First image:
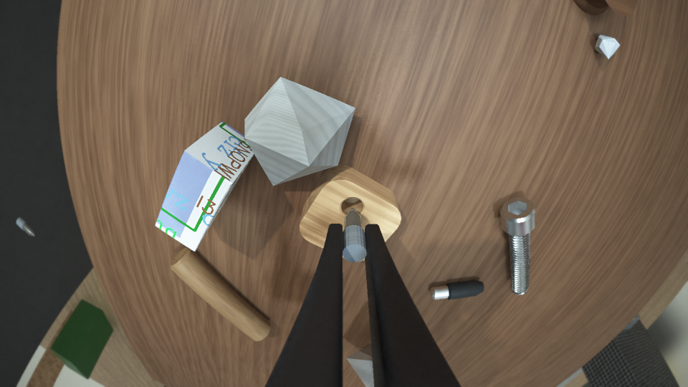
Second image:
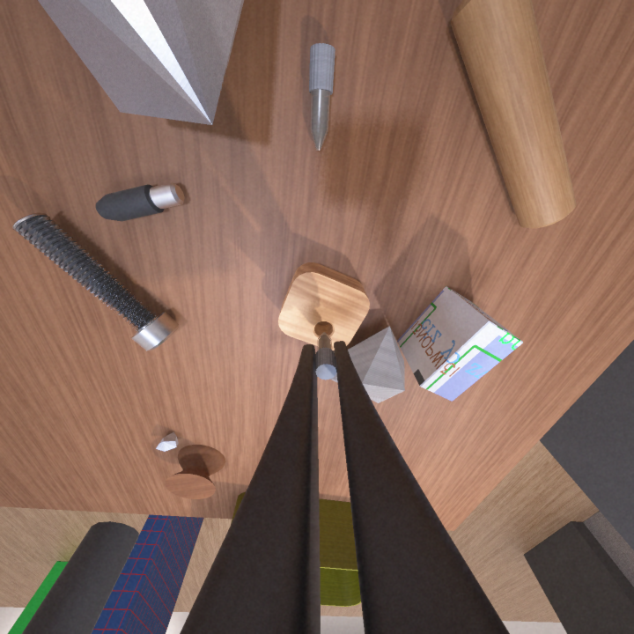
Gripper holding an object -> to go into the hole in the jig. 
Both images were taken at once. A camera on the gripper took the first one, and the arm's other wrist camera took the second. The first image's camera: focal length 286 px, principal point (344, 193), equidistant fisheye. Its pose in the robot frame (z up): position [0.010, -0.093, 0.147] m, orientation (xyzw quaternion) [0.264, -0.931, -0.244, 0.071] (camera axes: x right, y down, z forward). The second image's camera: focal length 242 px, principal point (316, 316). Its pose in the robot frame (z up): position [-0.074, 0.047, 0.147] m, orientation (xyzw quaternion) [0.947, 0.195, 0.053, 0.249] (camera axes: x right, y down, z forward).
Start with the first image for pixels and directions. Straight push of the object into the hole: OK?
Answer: Yes. It's lined up and straight, so push it straight in.
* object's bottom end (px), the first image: (352, 209)
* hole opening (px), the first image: (352, 208)
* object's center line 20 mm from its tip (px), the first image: (353, 232)
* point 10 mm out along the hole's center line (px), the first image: (352, 218)
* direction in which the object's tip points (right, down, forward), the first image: [0.00, -0.49, 0.87]
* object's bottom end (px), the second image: (324, 333)
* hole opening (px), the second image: (323, 330)
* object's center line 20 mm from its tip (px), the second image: (325, 353)
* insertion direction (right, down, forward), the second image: [0.00, -0.49, 0.87]
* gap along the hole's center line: 2.7 mm
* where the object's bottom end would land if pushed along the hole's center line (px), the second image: (324, 331)
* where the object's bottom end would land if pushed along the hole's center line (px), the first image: (352, 206)
